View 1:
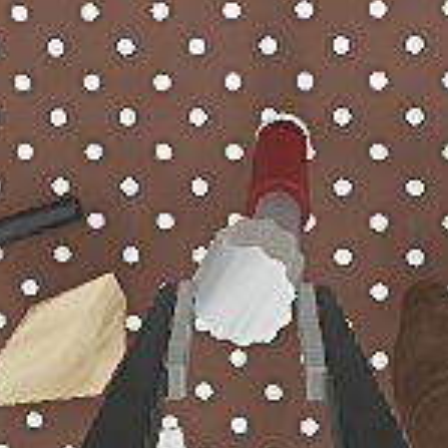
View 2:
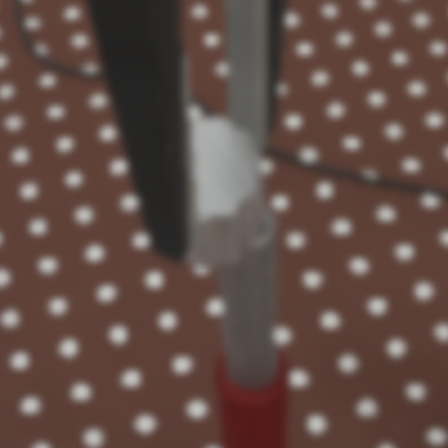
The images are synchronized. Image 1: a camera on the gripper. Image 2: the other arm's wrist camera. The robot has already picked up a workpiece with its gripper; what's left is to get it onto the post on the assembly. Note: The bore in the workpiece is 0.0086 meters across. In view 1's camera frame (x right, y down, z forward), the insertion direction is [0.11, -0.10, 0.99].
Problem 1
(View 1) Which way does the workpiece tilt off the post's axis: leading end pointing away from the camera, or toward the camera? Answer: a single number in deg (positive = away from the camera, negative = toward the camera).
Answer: -2.1

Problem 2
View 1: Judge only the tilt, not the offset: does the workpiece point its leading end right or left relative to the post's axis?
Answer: Right

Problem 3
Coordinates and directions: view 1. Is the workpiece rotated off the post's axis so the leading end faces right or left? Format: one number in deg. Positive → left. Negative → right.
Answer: -6.2

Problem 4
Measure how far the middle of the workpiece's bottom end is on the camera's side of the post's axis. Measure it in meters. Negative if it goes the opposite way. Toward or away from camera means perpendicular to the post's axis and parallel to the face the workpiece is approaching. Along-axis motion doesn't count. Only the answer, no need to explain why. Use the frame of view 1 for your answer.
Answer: +0.004

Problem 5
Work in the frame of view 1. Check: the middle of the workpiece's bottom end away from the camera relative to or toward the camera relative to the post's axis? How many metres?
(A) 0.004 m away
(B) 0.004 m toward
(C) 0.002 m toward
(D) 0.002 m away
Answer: B

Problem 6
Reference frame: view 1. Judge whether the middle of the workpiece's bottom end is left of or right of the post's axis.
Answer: Left

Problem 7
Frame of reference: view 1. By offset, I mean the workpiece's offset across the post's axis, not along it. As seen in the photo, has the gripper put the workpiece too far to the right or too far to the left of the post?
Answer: It has put it too far to the left.
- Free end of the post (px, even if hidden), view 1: (272, 288)
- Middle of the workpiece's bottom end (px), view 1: (255, 264)
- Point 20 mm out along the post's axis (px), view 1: (269, 336)
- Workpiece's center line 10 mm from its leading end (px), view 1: (245, 287)
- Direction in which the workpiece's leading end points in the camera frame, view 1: [0.22, -0.13, 0.97]
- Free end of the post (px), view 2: (244, 220)
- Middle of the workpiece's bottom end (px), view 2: (209, 218)
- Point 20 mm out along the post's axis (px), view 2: (240, 124)
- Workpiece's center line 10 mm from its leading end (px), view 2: (202, 180)
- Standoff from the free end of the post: 0.001 m
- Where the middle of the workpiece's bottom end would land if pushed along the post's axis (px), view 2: (209, 222)
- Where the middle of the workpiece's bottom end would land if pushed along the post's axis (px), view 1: (256, 262)
